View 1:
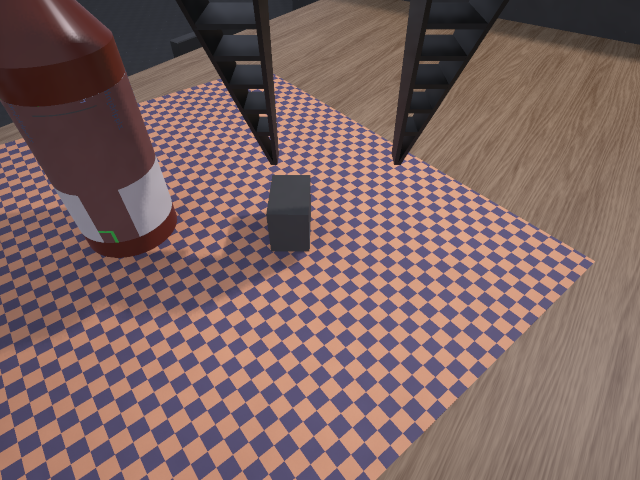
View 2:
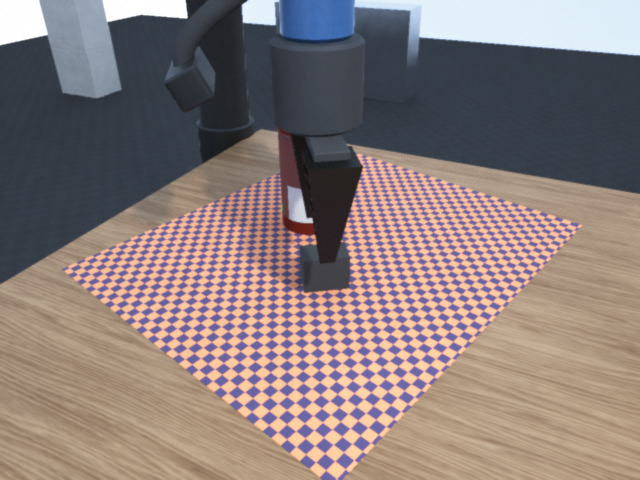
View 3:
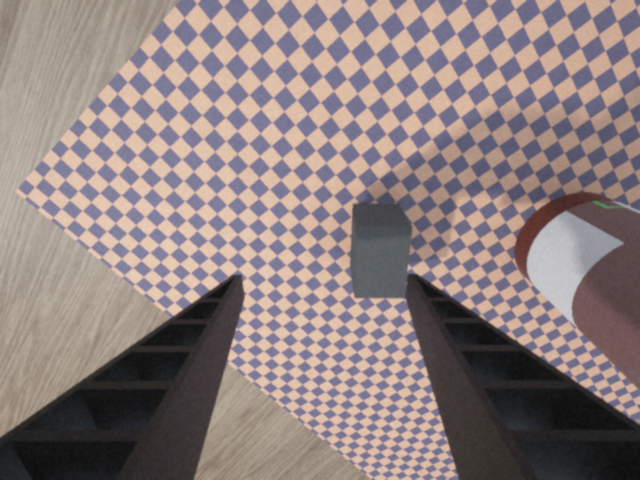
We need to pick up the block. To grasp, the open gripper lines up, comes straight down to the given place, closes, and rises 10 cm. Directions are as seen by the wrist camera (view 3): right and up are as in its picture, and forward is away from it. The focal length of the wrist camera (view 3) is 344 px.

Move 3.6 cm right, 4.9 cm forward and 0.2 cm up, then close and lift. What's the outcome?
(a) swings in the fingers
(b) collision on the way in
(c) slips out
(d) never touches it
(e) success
e

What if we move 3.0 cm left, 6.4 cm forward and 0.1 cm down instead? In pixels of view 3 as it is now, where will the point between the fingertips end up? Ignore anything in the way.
[272, 272]

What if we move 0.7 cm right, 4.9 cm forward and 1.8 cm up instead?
[336, 241]
